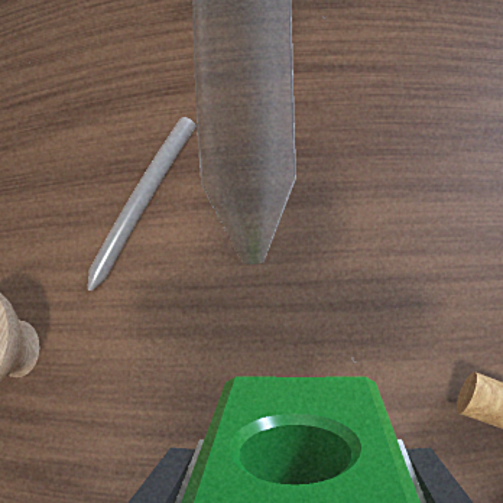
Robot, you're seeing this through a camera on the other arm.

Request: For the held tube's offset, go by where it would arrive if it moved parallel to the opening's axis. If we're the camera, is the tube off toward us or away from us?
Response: away from us
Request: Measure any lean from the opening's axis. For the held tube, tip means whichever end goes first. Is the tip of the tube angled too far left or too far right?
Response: Too far right
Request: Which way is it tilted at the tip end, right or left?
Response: right
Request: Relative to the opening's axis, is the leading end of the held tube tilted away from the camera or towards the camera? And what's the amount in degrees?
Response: Away, 10°
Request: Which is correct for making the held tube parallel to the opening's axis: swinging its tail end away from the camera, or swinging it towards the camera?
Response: Away
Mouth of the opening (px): x=295, y=444
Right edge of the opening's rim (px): x=351, y=442
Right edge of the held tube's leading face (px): x=264, y=260
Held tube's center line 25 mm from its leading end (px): x=242, y=24
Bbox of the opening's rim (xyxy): [238, 417, 351, 478]
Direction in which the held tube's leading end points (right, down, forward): [0.03, 0.93, 0.37]
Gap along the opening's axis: 22 mm
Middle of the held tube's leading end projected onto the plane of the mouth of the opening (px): x=258, y=436
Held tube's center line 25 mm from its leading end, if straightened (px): x=253, y=35
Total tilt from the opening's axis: 10°
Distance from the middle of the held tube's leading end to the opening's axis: 5 mm
